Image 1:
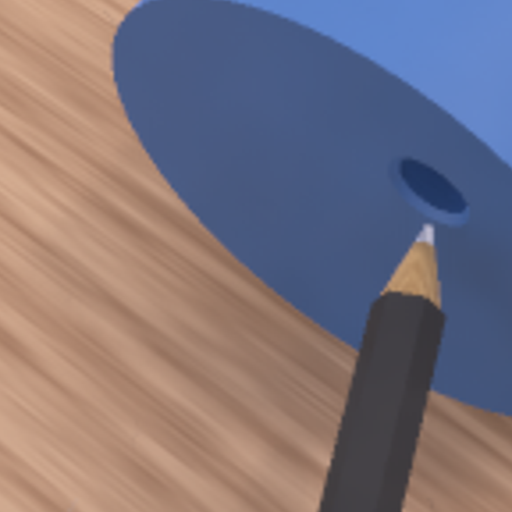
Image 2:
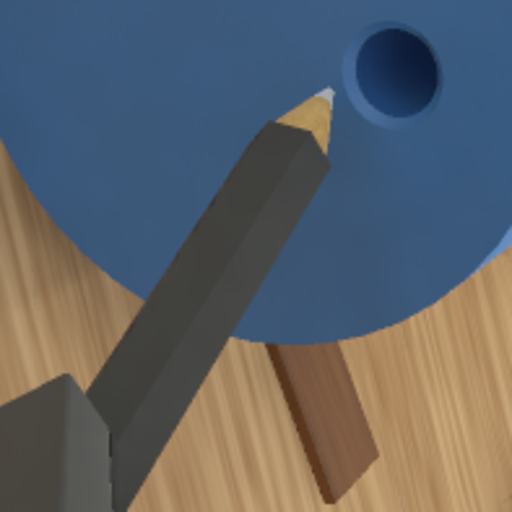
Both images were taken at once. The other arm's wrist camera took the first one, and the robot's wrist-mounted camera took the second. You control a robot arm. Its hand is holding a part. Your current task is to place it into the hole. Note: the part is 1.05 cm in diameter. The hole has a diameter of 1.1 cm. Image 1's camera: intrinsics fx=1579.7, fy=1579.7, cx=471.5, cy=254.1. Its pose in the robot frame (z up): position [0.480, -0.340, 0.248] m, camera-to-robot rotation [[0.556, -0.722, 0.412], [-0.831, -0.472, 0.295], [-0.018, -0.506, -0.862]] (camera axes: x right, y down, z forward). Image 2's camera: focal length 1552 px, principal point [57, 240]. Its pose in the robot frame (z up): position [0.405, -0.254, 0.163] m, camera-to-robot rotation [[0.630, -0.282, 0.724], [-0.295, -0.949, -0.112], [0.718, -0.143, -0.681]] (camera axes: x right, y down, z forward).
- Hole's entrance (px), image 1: [428, 192]
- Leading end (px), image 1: [429, 227]
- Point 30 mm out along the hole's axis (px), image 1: [301, 360]
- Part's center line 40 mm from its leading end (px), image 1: [365, 488]
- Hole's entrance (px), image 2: [391, 75]
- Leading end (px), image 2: [329, 91]
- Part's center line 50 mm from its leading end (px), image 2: [158, 364]
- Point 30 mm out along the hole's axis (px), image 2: [260, 141]
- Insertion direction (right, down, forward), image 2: [0.62, -0.31, 0.72]
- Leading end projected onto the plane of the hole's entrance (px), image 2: [330, 90]
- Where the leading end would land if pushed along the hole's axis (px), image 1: [430, 225]
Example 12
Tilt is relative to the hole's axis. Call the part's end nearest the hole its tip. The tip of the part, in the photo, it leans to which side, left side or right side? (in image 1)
left
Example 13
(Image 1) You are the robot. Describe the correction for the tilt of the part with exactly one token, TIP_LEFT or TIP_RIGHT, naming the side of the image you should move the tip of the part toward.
TIP_RIGHT
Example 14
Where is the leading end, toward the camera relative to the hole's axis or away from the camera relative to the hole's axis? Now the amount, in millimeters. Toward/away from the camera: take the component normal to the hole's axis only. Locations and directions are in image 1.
Away, 8.2 mm
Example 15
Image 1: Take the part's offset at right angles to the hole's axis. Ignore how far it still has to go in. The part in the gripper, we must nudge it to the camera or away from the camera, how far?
To the camera, 8.2 mm.
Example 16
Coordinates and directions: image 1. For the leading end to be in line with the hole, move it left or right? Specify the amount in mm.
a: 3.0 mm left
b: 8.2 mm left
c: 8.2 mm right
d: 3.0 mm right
a
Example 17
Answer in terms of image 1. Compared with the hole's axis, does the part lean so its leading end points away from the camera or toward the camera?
Away
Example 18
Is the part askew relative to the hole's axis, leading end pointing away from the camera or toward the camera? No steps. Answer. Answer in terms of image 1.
Away
